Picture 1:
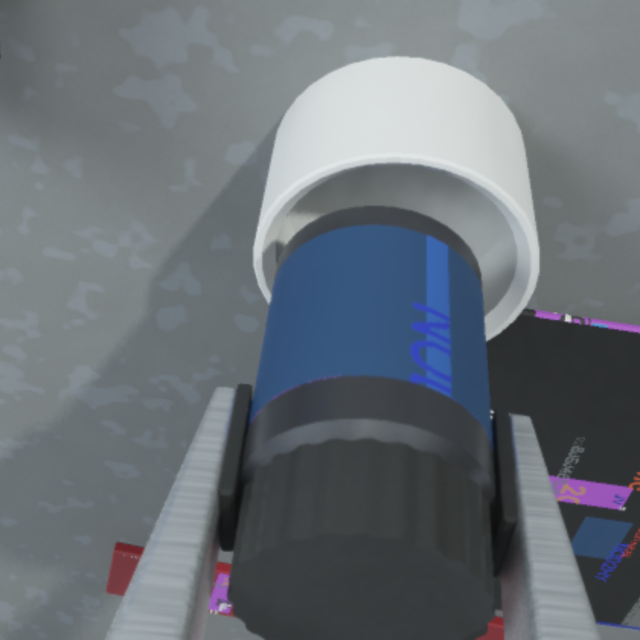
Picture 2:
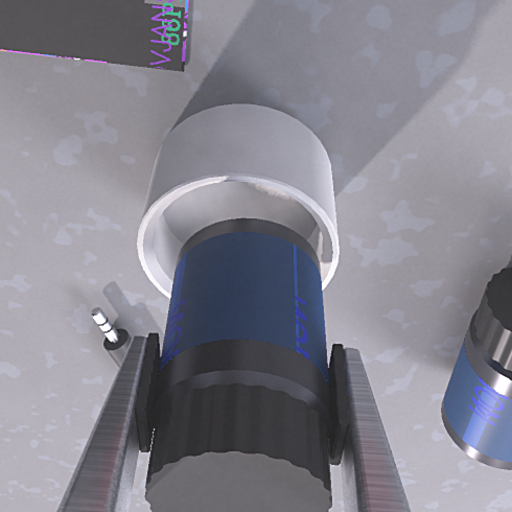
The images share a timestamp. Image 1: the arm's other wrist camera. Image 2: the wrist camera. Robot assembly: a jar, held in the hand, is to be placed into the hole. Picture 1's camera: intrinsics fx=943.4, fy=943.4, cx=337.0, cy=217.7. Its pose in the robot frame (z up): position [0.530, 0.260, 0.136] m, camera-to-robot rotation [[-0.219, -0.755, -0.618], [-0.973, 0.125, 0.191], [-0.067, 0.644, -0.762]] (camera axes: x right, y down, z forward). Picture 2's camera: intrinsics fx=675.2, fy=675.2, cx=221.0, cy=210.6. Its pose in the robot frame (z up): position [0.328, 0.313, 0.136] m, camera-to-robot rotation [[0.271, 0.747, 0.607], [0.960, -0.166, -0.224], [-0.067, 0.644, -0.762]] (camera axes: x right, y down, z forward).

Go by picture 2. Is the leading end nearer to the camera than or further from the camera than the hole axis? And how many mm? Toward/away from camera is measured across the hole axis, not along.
1 mm further

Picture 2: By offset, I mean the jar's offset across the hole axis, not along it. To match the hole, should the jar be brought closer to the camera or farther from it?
Closer
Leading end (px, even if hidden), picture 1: [378, 276]
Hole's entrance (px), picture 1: [394, 270]
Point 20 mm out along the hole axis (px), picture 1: [392, 365]
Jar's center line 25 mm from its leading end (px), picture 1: [371, 402]
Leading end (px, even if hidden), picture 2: [248, 266]
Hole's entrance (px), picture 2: [237, 254]
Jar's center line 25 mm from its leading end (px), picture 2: [244, 356]
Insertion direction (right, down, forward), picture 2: [0.07, -0.64, 0.76]
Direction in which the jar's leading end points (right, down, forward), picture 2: [0.06, -0.64, 0.76]
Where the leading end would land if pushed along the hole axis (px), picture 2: [248, 258]
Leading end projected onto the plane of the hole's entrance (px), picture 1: [379, 264]
